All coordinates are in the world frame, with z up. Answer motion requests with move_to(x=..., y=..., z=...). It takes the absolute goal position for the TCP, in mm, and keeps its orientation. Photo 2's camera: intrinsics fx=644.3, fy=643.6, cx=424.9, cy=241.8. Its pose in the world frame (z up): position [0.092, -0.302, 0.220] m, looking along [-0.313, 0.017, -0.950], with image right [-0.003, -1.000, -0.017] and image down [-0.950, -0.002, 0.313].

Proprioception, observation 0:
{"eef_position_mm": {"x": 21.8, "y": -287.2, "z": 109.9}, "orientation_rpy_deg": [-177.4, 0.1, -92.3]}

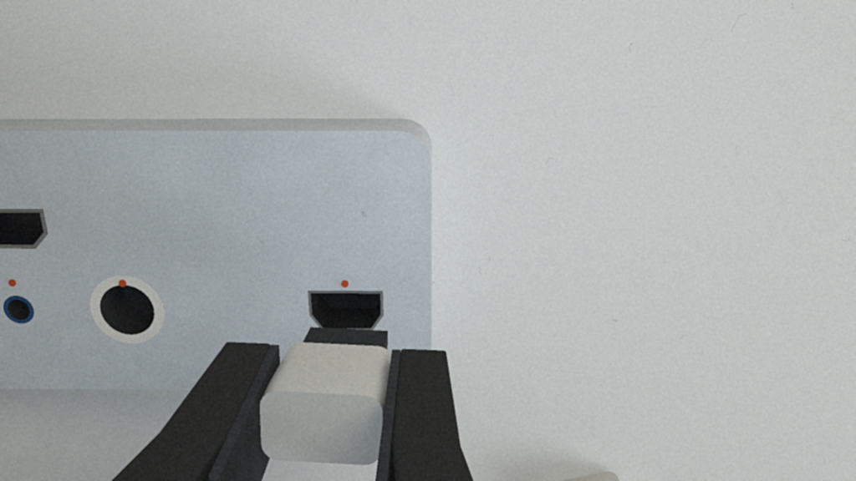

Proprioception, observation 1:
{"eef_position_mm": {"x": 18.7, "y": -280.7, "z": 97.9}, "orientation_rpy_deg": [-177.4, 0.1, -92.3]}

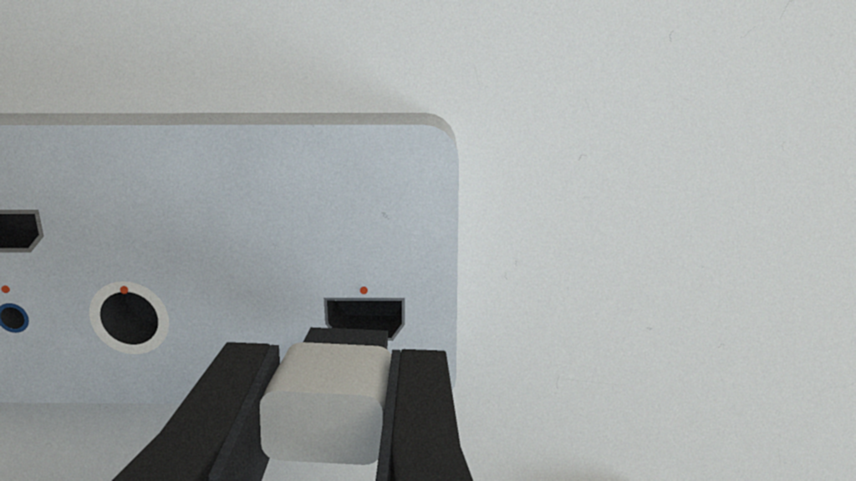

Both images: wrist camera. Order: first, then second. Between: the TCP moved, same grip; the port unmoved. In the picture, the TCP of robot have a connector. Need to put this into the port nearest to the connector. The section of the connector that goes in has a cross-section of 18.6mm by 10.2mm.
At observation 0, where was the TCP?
{"x": 21.8, "y": -287.2, "z": 109.9}
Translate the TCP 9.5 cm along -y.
move_to(x=18.7, y=-375.7, z=97.9)
